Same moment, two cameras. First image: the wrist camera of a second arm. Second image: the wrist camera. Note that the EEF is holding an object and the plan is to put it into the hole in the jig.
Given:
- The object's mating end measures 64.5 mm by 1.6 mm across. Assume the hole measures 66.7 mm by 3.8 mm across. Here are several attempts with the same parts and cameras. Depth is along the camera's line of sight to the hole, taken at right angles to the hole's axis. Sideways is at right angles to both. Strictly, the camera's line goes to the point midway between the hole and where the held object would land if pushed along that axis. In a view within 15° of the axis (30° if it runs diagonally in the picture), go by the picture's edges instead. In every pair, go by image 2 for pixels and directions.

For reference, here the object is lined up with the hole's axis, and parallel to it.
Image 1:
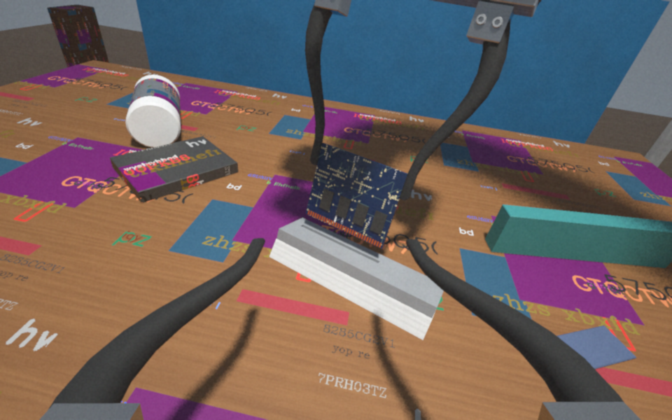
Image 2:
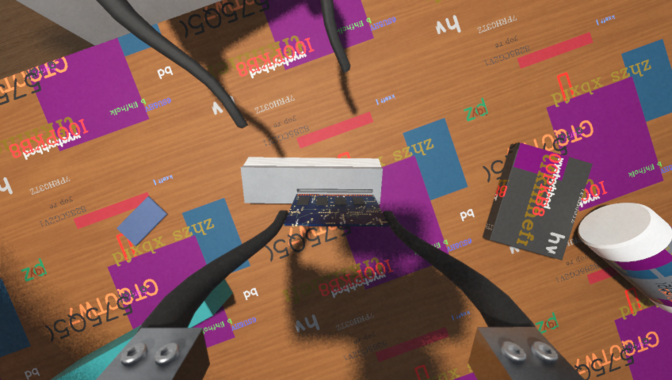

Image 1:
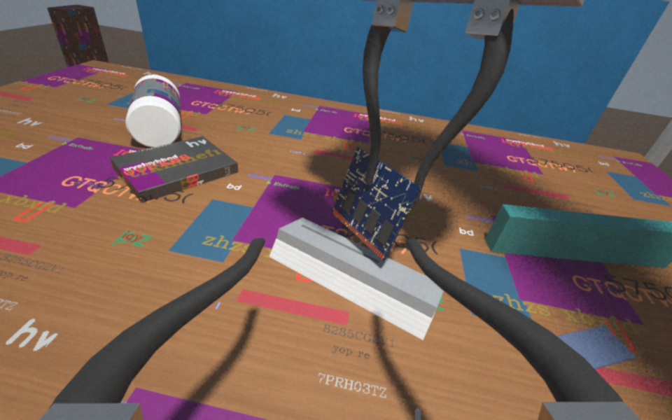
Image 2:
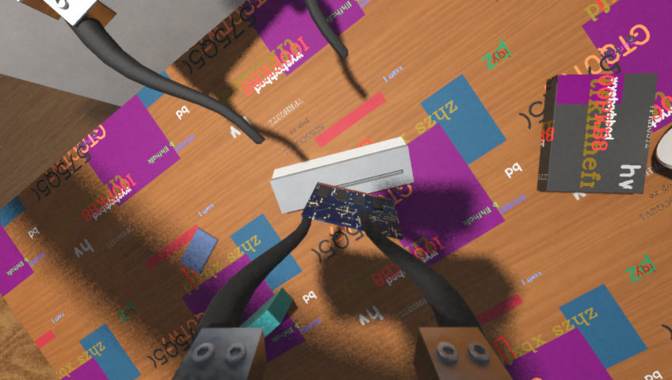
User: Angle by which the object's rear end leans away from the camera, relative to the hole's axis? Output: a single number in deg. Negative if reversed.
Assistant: 2
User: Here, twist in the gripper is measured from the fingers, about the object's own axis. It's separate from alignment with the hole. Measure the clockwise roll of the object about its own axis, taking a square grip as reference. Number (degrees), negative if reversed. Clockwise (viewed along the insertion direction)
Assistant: 10
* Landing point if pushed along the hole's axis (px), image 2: (354,187)
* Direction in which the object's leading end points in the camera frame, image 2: [0.11, -0.40, 0.91]

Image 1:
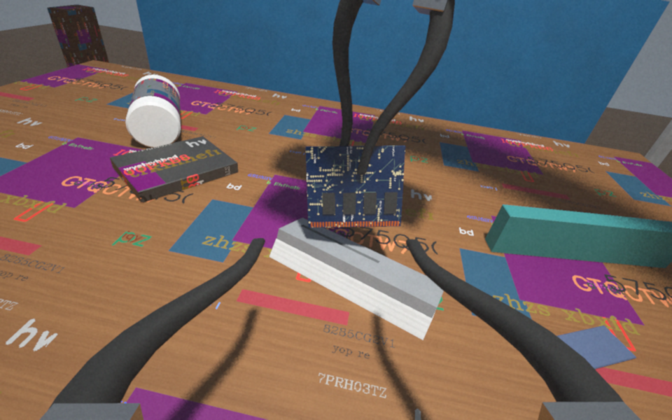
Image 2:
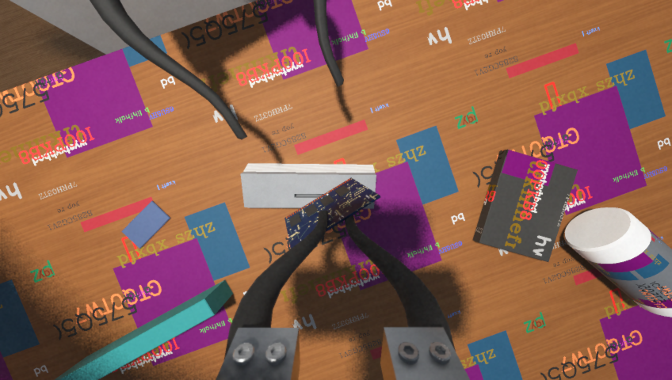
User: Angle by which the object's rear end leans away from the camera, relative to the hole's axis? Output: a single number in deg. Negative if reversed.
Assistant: -5
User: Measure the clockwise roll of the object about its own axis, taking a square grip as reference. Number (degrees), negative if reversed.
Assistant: -29
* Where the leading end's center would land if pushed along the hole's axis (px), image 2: (319,190)
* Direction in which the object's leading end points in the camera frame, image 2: [-0.27, -0.25, 0.93]

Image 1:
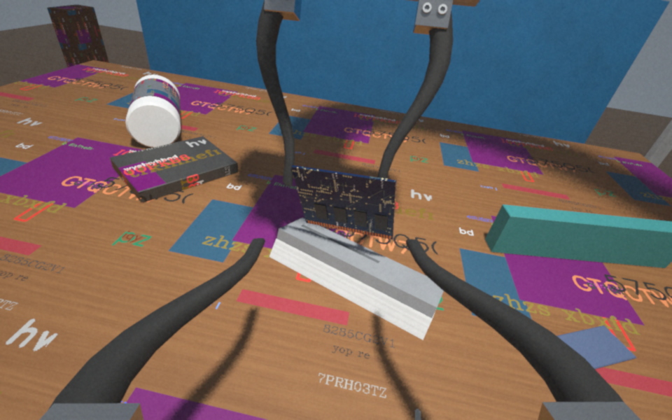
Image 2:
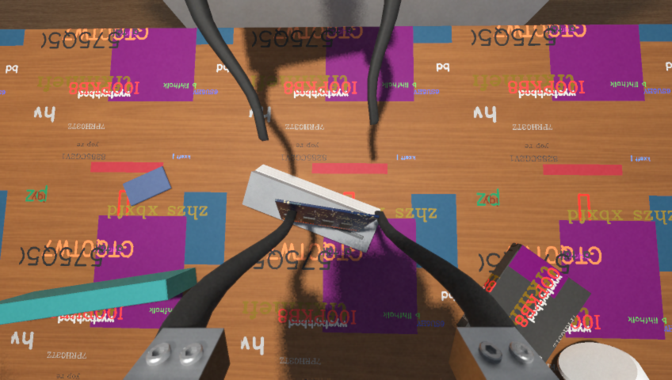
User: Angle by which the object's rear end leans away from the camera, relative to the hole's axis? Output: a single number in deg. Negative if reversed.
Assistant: -33
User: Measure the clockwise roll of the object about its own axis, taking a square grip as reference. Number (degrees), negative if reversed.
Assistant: 7
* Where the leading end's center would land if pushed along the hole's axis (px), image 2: (323,219)
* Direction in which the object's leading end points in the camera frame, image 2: [-0.14, 0.31, 0.94]
